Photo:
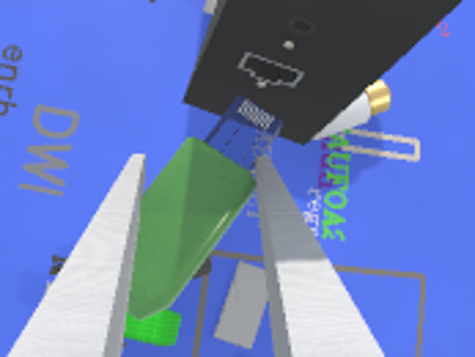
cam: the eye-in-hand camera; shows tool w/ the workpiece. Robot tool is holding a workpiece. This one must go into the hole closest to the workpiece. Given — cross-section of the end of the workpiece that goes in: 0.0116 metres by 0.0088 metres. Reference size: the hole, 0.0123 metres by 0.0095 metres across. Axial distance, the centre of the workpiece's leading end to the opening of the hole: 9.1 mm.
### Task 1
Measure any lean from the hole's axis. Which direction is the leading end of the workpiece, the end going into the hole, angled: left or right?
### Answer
right
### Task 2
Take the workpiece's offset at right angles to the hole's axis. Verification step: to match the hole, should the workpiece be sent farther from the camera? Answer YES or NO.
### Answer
NO
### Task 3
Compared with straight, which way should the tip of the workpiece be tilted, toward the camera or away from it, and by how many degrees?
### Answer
Toward the camera, 3°
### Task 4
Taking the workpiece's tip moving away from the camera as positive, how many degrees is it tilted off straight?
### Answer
3°
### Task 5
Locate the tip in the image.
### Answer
(259, 113)
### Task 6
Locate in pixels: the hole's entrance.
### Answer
(270, 70)
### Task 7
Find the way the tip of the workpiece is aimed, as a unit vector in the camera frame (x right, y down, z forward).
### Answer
[0.57, -0.69, 0.44]
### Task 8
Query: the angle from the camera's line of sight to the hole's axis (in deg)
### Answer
64 degrees
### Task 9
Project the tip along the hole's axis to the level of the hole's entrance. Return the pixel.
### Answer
(270, 78)
